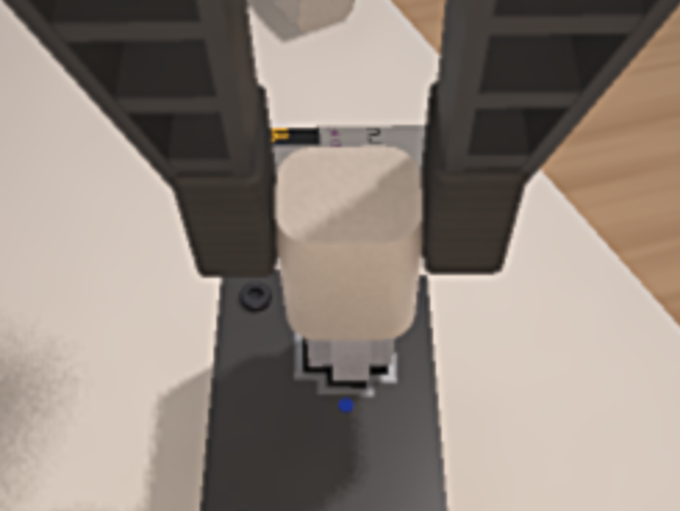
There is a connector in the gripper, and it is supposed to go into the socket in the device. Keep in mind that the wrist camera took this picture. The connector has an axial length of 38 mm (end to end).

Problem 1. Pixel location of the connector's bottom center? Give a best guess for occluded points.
(350, 344)
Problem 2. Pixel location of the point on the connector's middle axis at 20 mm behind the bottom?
(349, 276)
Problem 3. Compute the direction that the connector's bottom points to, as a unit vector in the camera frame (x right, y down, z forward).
[0.02, 0.54, 0.84]
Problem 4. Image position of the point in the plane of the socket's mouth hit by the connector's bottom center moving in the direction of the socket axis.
(349, 354)
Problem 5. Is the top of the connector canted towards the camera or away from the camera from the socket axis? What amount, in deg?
7° towards
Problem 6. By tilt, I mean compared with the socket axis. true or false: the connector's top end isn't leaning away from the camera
true
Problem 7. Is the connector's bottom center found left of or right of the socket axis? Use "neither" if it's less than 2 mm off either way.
neither
